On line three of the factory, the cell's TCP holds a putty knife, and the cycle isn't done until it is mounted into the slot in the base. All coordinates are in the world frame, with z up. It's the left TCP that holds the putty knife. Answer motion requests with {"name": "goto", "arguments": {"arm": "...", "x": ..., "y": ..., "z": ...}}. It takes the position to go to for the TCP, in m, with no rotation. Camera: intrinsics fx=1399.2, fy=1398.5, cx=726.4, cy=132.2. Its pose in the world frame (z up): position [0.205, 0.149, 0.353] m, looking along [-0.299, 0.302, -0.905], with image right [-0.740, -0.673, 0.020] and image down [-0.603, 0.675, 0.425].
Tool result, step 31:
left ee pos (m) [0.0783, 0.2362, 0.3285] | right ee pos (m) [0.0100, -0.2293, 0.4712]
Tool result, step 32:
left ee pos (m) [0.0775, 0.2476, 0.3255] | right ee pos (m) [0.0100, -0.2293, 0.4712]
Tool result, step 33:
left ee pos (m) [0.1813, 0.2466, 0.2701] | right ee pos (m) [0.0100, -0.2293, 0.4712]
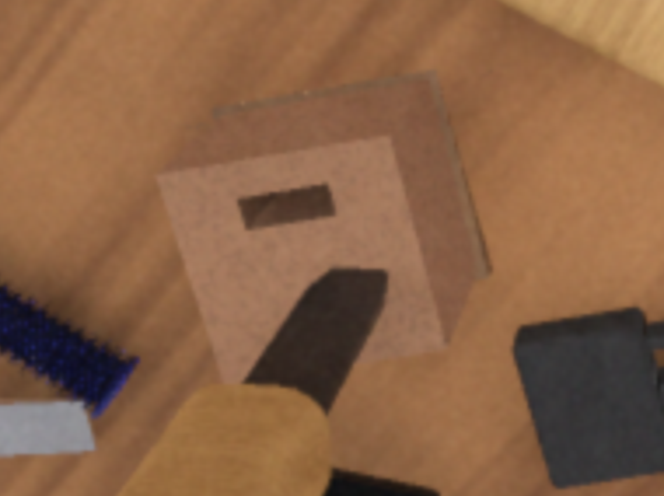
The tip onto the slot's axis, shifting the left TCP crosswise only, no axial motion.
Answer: {"name": "goto", "arguments": {"arm": "left", "x": 0.1942, "y": 0.2491, "z": 0.2691}}
